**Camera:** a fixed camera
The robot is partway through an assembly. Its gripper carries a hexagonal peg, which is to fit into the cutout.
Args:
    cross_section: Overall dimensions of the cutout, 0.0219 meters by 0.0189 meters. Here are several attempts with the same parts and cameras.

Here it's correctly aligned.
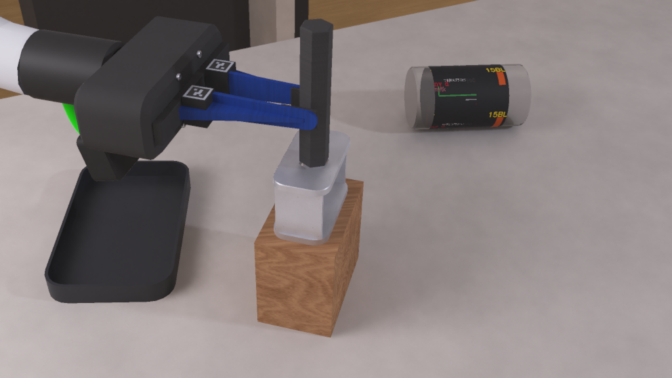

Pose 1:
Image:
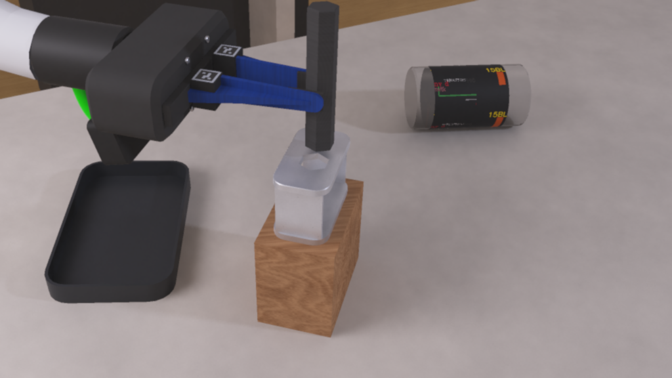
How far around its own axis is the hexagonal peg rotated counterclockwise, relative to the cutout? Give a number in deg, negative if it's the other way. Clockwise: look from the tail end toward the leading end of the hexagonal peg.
0.0
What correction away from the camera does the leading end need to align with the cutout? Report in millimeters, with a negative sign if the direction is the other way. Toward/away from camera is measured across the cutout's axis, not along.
-12.4
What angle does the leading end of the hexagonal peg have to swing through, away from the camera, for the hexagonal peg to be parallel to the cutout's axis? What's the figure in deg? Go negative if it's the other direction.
4.2
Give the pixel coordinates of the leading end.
[319, 145]
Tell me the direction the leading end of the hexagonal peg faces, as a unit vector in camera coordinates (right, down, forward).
[-0.04, 0.84, 0.55]

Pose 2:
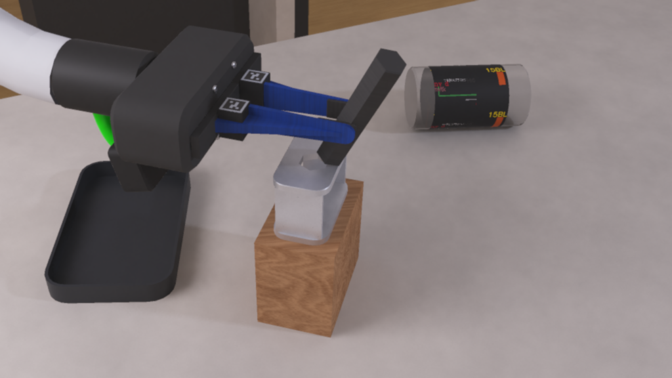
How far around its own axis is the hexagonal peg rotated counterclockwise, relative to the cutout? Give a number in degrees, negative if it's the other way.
-5.6
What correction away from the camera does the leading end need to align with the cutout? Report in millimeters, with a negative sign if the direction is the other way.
-2.5
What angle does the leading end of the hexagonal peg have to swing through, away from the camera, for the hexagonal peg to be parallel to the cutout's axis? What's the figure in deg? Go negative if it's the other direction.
-19.1
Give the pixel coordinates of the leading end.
[330, 154]
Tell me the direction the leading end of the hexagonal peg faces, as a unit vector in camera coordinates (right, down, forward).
[-0.36, 0.51, 0.78]

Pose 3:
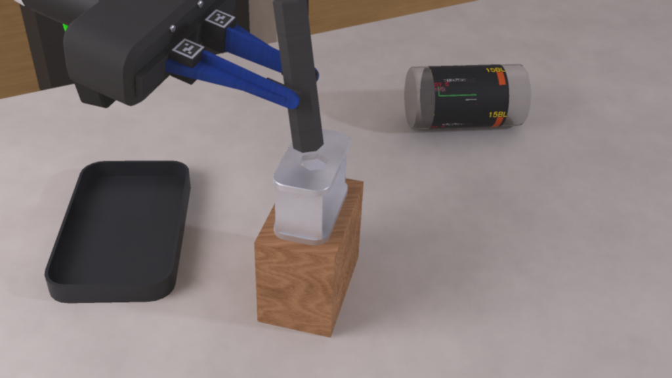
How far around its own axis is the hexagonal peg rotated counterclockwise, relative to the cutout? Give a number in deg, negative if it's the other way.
-9.0
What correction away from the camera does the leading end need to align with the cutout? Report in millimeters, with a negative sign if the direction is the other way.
1.6
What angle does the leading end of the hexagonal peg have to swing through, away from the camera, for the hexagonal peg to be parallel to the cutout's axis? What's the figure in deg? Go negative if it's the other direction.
11.5
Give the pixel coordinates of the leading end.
[308, 147]
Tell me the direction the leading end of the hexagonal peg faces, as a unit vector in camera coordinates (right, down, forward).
[0.10, 0.89, 0.44]

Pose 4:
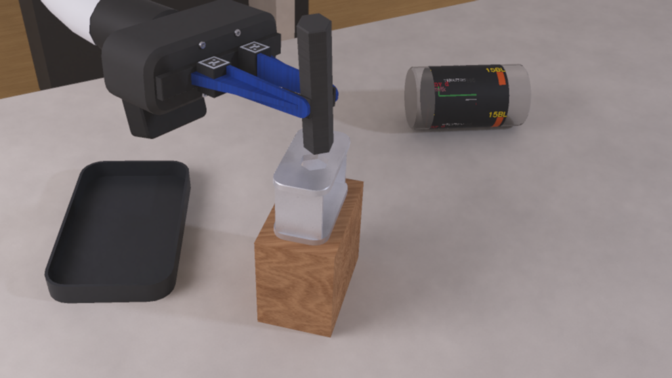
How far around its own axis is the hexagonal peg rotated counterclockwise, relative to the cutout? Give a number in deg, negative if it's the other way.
-2.2
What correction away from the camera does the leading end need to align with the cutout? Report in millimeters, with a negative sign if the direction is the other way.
-2.2
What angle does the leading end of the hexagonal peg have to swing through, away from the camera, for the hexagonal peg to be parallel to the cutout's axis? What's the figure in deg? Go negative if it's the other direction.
-10.6
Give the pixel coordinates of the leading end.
[318, 145]
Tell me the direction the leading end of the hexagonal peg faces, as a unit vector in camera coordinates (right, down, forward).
[0.01, 0.67, 0.74]
